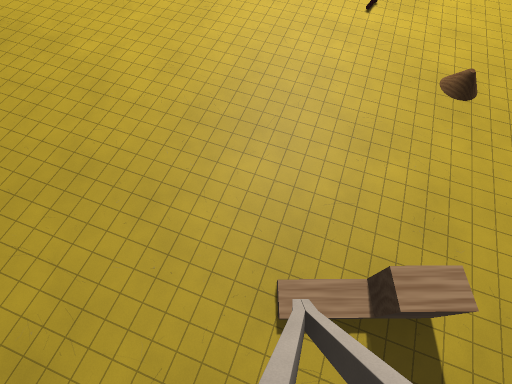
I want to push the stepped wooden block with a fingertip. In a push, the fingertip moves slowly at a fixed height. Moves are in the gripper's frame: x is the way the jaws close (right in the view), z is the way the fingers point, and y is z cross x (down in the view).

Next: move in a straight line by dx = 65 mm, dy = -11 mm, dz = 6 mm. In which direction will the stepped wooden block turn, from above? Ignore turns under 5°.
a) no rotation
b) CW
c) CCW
a
